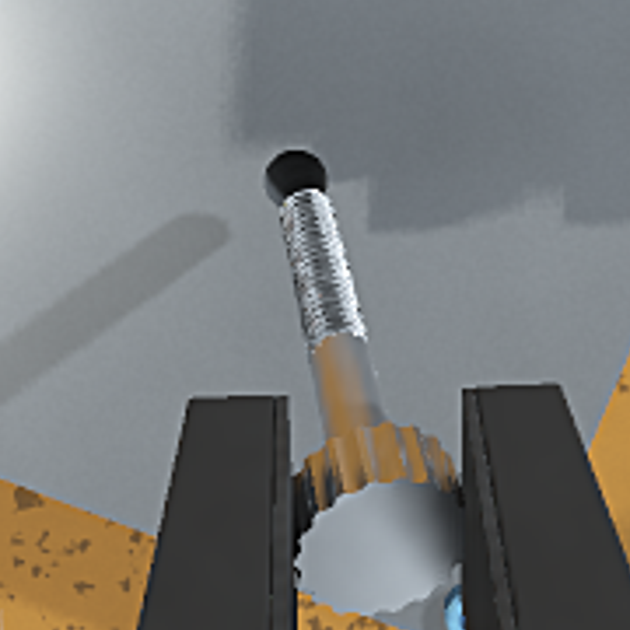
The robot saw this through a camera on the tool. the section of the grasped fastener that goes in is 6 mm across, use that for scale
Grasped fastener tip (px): (305, 210)
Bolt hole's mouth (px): (295, 181)
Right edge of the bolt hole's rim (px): (327, 181)
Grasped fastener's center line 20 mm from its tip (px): (339, 357)
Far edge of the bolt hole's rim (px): (295, 212)
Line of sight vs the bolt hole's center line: 24 deg
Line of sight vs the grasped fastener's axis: 41 deg

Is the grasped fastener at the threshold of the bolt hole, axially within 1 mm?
No
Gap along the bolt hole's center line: 7.6 mm
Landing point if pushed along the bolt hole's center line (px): (305, 180)

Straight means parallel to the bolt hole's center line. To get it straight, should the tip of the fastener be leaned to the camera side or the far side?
Lean it 15° to the far side.

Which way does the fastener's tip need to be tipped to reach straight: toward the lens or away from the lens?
Away from the lens, by 15°.

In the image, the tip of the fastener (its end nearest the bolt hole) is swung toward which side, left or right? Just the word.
left

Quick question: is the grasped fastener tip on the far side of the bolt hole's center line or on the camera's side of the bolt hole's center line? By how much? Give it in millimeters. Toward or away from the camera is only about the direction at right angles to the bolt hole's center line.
0.1 mm to the camera's side
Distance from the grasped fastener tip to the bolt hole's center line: 1.2 mm
